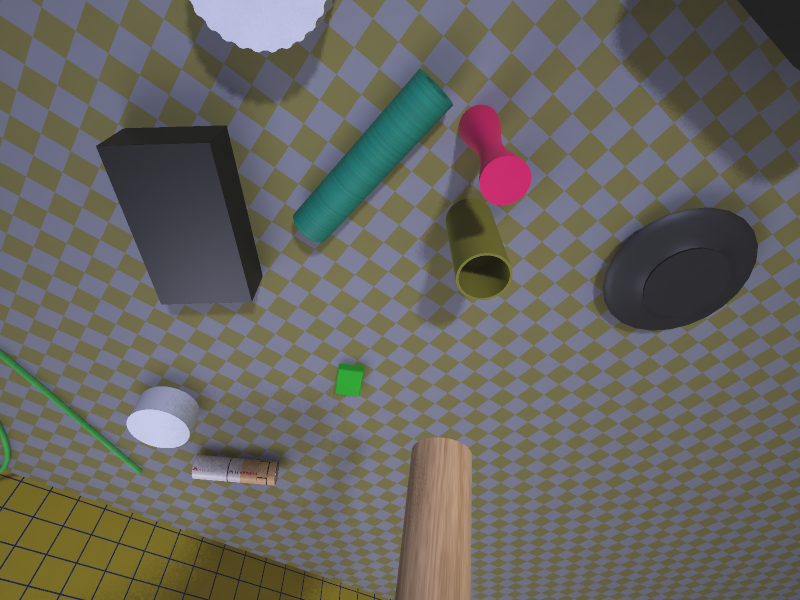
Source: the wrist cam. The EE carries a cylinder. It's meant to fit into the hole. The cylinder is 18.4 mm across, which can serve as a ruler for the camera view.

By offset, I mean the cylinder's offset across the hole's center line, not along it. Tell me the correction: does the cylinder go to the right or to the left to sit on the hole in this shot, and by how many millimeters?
To the right, 26 millimeters
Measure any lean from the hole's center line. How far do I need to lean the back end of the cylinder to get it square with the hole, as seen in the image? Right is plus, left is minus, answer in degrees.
8°
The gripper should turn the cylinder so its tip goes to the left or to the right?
So the tip goes to the left.
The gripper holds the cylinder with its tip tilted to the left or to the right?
The tip is tilted to the right.
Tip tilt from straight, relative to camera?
5° toward the camera.
